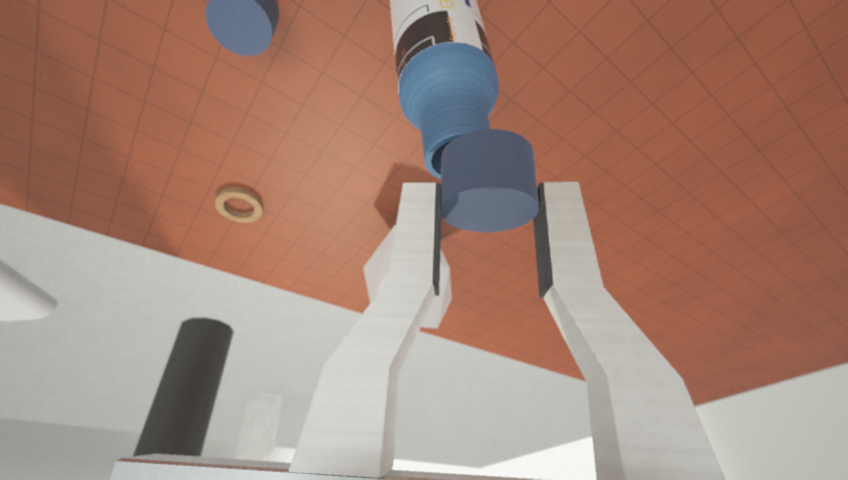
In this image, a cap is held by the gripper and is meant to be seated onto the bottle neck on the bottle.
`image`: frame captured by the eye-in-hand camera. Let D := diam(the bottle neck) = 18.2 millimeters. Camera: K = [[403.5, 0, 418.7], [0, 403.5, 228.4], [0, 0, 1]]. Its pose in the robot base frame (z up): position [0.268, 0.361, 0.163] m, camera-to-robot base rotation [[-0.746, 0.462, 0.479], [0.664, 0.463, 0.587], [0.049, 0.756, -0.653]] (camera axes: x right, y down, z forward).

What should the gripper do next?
Tilt the cap's back end 9 deg right and 5 deg to the near side, pivoting on its leading end. Move the cap 0.006 m left and 0.003 m to the far side. Then push it straight on.
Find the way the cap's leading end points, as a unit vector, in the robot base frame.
[-0.25, -0.14, -0.96]
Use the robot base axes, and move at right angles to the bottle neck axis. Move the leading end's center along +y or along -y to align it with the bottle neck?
-y
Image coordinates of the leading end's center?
x=486, y=157
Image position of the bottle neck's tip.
x=460, y=159
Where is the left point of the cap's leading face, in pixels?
x=442, y=161
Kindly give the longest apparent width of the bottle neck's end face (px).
73 px
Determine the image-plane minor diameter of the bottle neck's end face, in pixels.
47 px
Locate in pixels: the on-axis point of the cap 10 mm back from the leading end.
x=488, y=193
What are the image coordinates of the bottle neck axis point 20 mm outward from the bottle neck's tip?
x=472, y=226
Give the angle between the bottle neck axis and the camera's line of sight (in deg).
50 deg
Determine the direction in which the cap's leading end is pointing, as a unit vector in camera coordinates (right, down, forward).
[0.05, -0.91, 0.42]
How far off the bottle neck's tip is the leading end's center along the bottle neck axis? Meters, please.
0.003 m
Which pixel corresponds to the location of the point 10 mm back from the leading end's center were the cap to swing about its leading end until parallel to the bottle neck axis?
x=494, y=190
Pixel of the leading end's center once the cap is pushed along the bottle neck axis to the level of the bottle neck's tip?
x=484, y=146
